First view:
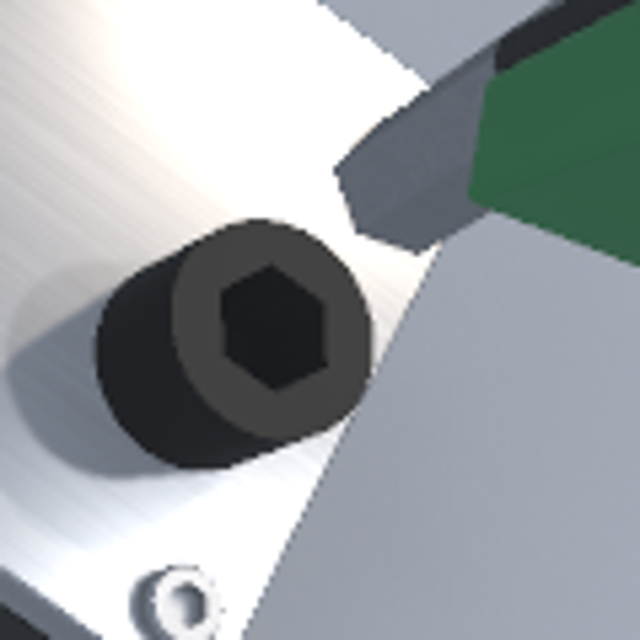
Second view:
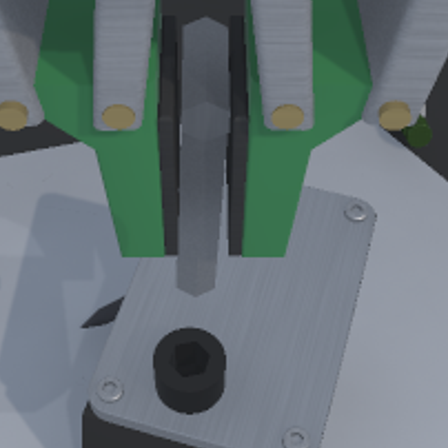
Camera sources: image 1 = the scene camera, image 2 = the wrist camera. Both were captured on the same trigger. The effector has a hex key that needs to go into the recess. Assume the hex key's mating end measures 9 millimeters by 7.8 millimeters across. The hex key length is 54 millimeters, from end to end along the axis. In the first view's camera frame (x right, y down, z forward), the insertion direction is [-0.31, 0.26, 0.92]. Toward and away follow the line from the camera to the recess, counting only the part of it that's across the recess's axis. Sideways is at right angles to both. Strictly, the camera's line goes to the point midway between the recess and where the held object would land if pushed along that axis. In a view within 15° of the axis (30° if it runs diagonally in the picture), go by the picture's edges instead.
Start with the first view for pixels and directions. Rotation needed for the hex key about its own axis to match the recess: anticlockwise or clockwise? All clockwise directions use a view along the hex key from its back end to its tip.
Clockwise
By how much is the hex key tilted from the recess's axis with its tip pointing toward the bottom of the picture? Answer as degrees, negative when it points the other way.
4
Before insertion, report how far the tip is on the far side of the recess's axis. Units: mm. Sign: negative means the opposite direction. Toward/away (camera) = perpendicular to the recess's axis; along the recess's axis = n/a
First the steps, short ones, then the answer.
The first view: tip at [391, 193], recess at [274, 328]
The second view: tip at [195, 280], recess at [189, 359]
Let g be the gap along the axis, d the offset away from the first view's camera, and s the offset downward in the first view
s ≈ -4.8 mm
In the first view it looks 10.3 mm out along the axis: 0.55 g + 0.83 d + 0.02 s = 10.3
In the second view it looks 16.0 mm out along the axis: 0.47 g - 0.68 d - 0.57 s = 16.0
Solving: g = 23.7 mm, d = -3.2 mm
=> -3.2
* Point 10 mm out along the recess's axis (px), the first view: [349, 294]
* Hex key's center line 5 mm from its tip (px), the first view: [431, 166]
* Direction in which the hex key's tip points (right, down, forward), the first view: [-0.26, 0.31, 0.91]
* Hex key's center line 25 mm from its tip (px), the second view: [199, 200]
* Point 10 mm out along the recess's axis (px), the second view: [188, 337]
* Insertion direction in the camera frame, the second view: [0.01, 0.59, 0.81]
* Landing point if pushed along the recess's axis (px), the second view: [196, 337]
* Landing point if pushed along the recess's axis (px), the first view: [208, 284]
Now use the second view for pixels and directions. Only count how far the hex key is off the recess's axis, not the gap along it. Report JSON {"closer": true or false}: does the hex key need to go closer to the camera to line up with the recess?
{"closer": true}
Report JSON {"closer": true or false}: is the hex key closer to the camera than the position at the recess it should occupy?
{"closer": false}
